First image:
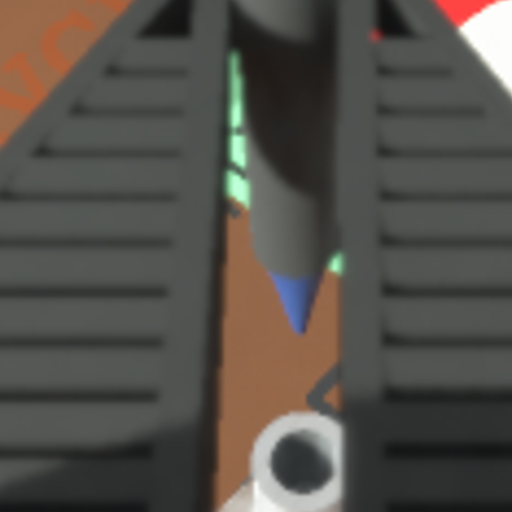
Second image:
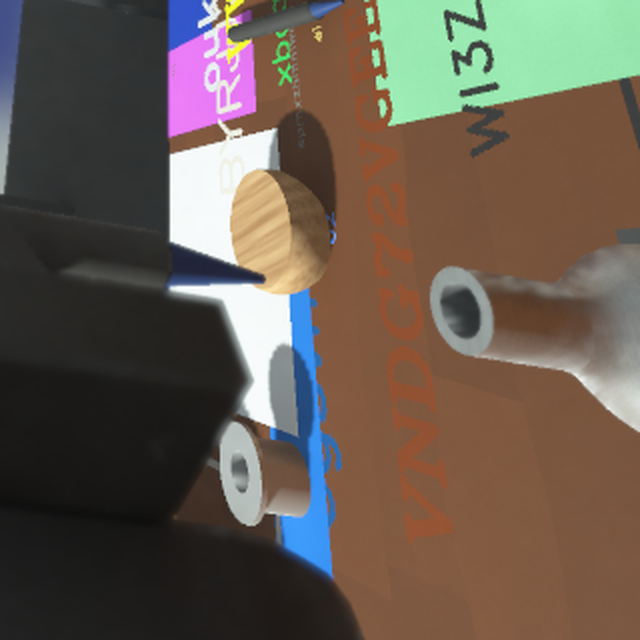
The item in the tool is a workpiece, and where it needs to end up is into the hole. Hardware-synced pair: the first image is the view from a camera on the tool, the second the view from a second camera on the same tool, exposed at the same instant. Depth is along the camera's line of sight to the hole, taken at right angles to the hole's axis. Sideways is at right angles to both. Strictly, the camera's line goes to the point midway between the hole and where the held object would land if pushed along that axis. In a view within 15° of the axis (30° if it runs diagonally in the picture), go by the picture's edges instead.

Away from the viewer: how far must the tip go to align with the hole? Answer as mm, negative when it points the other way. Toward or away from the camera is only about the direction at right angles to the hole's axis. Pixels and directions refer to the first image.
0.6
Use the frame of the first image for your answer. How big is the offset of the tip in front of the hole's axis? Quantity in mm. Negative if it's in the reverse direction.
0.6
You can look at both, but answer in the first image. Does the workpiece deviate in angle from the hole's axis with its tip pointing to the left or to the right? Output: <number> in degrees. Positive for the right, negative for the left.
0
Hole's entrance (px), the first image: [303, 461]
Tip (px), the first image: [299, 328]
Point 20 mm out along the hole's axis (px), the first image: [300, 382]
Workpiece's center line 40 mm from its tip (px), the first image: [289, 80]
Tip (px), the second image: [263, 279]
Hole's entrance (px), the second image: [460, 309]
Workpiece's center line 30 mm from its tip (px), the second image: [67, 246]
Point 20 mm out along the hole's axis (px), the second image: [339, 289]
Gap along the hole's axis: 32.6 mm
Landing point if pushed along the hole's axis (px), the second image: [463, 312]
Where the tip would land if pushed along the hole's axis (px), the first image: [305, 466]
